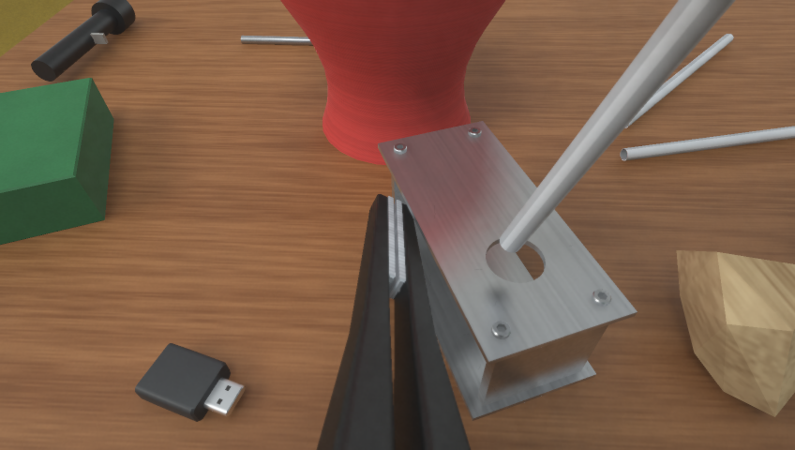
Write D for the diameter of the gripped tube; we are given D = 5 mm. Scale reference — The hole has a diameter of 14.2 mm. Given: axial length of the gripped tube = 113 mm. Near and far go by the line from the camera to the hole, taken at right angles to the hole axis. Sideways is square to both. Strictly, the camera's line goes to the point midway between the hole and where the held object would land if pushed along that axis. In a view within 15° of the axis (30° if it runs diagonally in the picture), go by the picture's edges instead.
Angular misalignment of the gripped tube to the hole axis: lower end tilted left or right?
Left

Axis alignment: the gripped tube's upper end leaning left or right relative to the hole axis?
Right

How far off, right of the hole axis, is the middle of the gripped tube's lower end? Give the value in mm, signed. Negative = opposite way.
-2.0

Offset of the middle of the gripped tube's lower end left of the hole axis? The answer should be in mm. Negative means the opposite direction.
2.0

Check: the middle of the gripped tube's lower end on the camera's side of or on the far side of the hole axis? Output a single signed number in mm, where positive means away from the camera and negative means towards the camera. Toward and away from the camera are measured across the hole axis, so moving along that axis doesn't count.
-4.4

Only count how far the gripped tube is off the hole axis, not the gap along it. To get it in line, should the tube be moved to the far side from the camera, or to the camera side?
To the far side from the camera, 4.4 mm.

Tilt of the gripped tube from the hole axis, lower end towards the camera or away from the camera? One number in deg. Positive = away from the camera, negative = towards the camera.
8

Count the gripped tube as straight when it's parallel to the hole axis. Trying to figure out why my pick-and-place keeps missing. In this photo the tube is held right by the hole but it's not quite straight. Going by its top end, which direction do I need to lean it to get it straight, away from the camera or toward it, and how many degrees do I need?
Away from the camera, 8°

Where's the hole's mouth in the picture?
[515, 259]

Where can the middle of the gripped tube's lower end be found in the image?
[510, 242]

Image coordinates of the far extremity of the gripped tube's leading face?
[512, 233]

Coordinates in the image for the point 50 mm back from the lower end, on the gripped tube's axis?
[657, 61]

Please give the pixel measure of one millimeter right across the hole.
4.3

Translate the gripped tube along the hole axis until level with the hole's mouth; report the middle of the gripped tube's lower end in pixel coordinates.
[503, 270]
